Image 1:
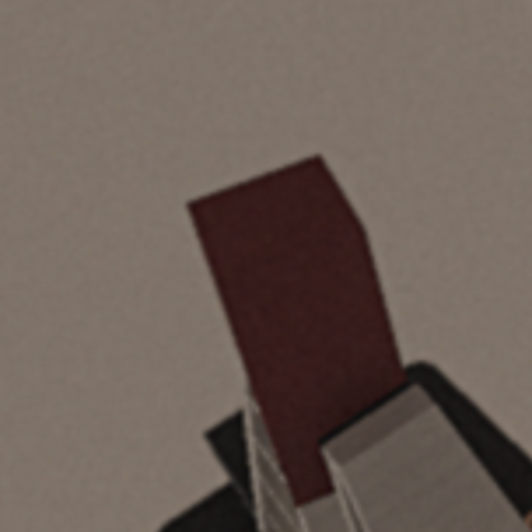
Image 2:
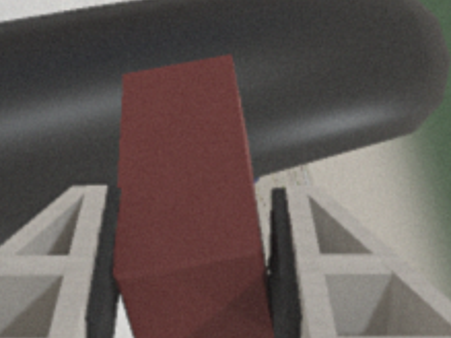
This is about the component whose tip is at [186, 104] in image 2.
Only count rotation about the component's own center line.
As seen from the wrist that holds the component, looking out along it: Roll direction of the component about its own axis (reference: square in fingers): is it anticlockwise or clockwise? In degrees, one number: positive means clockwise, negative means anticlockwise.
-10
